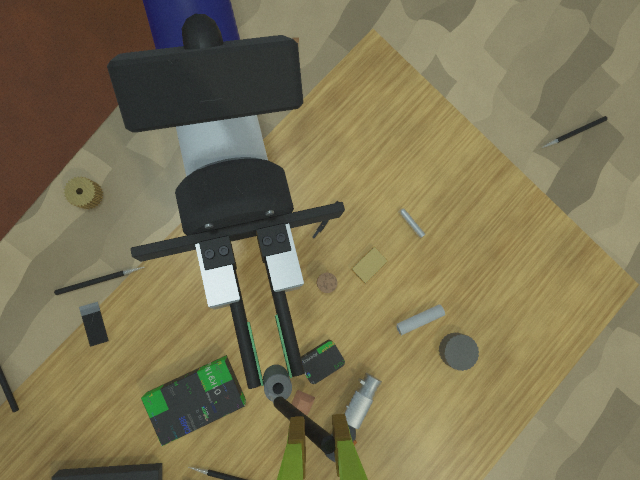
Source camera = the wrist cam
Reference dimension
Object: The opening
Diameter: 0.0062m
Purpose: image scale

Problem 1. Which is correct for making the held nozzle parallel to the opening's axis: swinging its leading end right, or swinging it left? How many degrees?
right, 10.7 degrees
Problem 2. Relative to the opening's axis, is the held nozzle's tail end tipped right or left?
right
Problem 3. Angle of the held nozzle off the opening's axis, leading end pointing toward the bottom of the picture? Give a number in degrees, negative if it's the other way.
3.9
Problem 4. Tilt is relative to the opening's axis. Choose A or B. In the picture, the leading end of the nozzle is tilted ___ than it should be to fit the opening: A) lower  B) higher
A
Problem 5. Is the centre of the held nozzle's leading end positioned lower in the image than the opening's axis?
yes
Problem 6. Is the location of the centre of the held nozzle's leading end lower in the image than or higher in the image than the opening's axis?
lower
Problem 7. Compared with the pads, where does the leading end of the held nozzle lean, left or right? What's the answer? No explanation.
left
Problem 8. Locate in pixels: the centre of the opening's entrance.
[278, 388]
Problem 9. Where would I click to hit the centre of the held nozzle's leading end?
[269, 394]
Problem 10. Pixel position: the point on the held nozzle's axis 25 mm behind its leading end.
[280, 403]
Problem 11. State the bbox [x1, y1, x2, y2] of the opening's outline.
[272, 382, 283, 394]
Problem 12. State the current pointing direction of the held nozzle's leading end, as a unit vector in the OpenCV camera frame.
[-0.32, 0.14, 0.94]
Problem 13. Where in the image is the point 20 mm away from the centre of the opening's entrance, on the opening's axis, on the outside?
[280, 398]
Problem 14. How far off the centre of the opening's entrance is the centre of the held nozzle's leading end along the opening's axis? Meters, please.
Unclear from nearly end-on: probably 0.0000 to 0.0140 m. A look from the side would settle it.
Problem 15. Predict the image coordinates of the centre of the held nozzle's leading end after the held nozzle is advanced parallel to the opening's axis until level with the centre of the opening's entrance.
[269, 393]
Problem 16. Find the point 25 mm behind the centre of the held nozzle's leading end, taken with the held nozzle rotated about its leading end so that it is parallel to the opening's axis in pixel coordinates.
[270, 408]
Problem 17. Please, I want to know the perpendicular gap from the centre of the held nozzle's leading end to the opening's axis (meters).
0.0055 m
